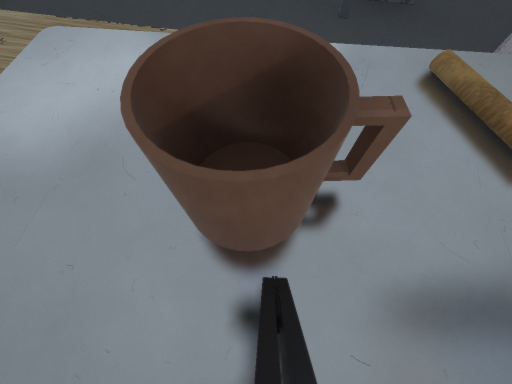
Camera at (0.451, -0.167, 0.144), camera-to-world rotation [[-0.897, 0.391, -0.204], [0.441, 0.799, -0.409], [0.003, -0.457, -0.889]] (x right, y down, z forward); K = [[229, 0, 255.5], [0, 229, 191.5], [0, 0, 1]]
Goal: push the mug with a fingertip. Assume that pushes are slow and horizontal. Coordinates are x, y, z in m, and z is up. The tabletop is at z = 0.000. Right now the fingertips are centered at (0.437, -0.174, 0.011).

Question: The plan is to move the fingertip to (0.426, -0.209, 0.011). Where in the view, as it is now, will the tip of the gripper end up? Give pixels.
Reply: (262, 220)

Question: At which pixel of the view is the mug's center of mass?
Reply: (256, 159)

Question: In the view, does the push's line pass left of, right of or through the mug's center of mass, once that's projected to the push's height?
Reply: Through it

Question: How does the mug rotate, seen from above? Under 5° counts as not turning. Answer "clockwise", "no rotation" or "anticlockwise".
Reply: no rotation
